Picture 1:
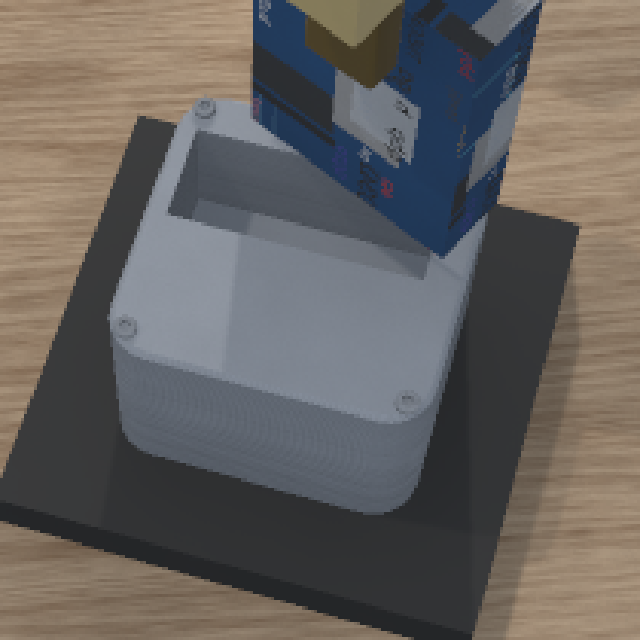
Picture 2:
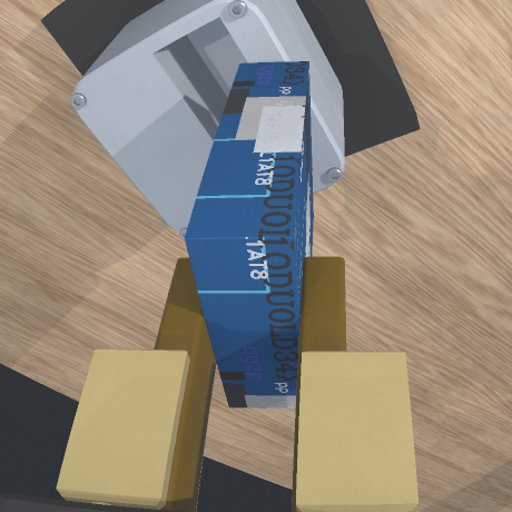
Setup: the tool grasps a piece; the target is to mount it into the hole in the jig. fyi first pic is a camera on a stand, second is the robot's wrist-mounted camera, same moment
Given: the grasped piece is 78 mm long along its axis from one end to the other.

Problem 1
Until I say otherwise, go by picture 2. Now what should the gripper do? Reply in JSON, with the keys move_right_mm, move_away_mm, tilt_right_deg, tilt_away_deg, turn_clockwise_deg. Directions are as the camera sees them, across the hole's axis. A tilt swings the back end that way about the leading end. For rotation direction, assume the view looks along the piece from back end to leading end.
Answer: {"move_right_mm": -15.9, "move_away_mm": -3.1, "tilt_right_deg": 0, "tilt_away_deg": 0, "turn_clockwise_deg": -25}
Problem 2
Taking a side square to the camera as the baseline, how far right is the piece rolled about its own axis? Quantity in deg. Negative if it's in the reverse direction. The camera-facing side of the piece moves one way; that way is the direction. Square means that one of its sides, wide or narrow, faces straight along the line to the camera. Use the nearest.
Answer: -10
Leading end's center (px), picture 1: (372, 160)
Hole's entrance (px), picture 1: (307, 203)
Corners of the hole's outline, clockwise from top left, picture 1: (196, 129), (449, 192), (423, 280), (165, 214)
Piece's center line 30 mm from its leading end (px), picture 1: (381, 86)
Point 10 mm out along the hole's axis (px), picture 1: (309, 181)
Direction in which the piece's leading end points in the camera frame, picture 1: [0.03, 0.43, 0.90]
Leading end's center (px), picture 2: (279, 145)
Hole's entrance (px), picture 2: (236, 113)
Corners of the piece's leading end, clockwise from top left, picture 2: (239, 63), (309, 61), (313, 215), (256, 215)
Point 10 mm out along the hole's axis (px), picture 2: (231, 128)
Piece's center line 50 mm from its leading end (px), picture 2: (265, 251)
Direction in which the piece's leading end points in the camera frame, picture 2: [0.00, -0.74, 0.67]
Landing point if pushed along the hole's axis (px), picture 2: (281, 130)
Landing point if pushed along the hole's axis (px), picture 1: (370, 180)
